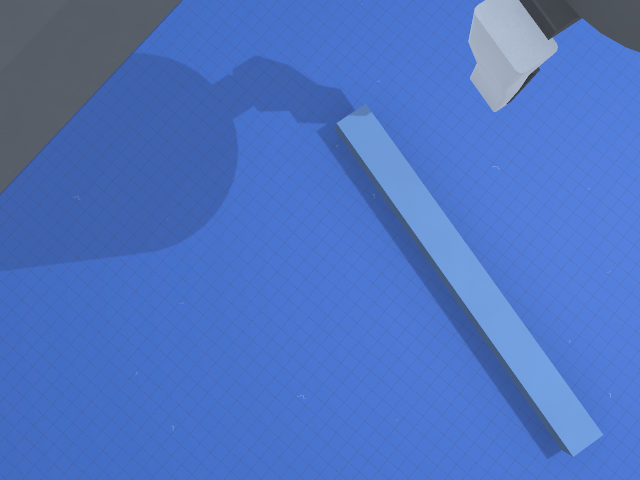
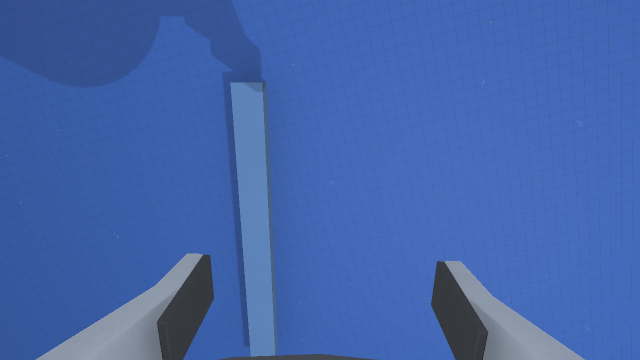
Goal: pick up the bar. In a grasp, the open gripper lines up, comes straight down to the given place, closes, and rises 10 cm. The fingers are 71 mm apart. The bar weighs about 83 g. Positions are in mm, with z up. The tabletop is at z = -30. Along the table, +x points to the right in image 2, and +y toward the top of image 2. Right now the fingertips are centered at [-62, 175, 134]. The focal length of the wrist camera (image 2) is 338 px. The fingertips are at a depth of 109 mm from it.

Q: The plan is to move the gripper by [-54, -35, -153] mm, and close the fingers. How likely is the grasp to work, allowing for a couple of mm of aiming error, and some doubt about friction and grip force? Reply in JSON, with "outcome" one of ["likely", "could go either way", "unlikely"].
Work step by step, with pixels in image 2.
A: Open fingertips: [211, 204] and [301, 206]
Their height above the table: 11 mm
Way in: clear.
The fingers overlap it by 7 mm from their tips.
Width at the pads: 21 mm
Once gripped, the pads press on it head-on.
Weight: about 83 g
Center of mass: [258, 236], 28 mm horizontally from the middle of where it's gripped
The pads can hold that.
Answer: {"outcome": "likely"}

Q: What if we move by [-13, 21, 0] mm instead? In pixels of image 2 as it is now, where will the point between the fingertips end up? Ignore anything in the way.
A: [278, 218]

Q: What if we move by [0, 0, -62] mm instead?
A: [324, 207]

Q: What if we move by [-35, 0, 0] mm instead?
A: [213, 278]

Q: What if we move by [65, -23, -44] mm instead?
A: [464, 270]
